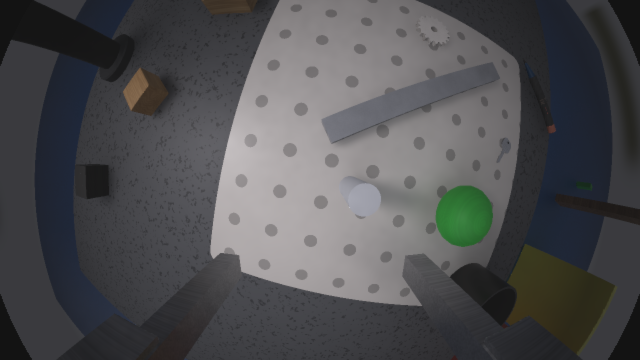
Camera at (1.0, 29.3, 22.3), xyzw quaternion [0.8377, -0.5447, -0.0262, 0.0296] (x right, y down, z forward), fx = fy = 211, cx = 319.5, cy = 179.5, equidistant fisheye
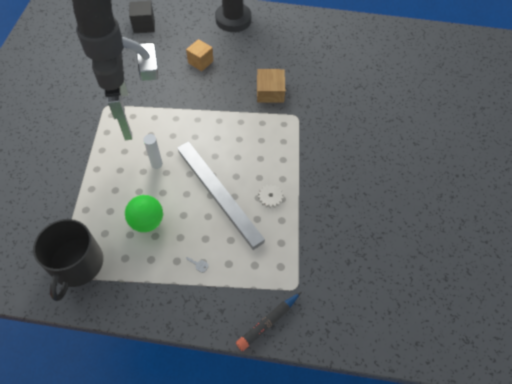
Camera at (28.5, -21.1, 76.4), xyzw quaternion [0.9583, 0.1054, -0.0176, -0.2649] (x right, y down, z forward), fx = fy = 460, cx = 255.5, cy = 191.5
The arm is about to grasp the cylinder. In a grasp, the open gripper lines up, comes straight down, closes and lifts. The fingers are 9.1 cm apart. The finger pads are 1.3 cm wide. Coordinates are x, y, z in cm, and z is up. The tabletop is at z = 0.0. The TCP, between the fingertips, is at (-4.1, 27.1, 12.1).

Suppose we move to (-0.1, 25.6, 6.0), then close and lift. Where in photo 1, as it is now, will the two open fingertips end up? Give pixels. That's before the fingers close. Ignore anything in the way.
(301, 195) and (412, 194)

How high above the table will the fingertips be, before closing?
6.0 cm

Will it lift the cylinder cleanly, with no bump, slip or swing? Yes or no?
Yes
